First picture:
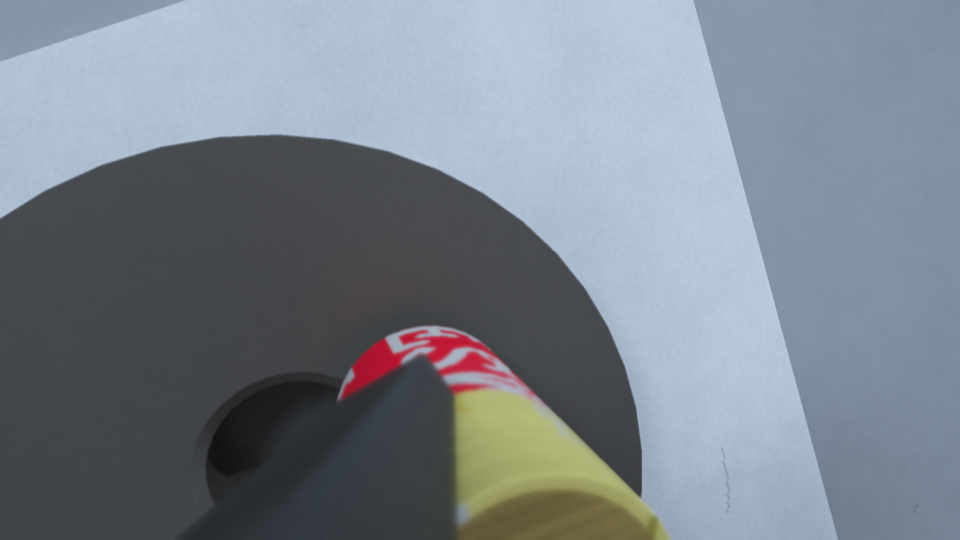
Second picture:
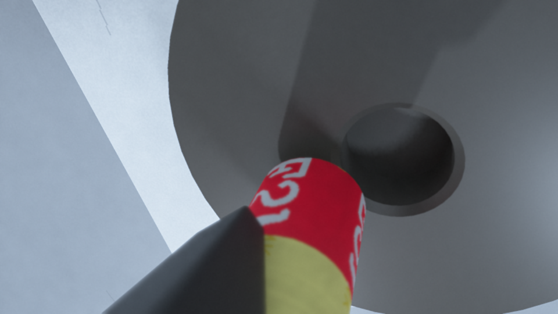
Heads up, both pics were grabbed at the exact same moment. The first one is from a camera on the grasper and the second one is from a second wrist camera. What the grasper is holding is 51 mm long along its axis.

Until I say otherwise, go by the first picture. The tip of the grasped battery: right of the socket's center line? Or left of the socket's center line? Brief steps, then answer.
Tip at (425, 412), socket at (298, 470)
Gap along the axis ≈ 7.3 mm
Pushed straight in, it lands at (416, 396)
Its miss has a component of 134.1 px right
Scale that way ≈ 6.71 px/mm
Offset = 134.1 / 6.71 = 20.0 mm
=> Right
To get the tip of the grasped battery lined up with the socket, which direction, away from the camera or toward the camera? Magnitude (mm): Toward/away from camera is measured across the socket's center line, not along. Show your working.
The first picture: tip at (425, 412), socket at (298, 470)
The second picture: tip at (311, 204), socket at (395, 163)
Let g be the gap along the axis, d the offset away from the first picture's camera, and s the offset to the right in the first picture
s ≈ 20.0 mm
In the first picture it looks -5.8 mm out along the axis: 0.41 g + 0.89 d - 0.19 s = -5.8
In the second picture it looks 11.2 mm out along the axis: 0.48 g - 0.87 d + 0.14 s = 11.2
Solving: g = 7.3 mm, d = -5.6 mm
=> Away, 5.6 mm
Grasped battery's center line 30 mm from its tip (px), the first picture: (478, 509)
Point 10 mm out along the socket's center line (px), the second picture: (393, 185)
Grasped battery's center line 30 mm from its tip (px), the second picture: (279, 295)
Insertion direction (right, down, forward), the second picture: [0.26, -0.47, 0.84]
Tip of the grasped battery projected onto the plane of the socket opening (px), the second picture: (317, 188)
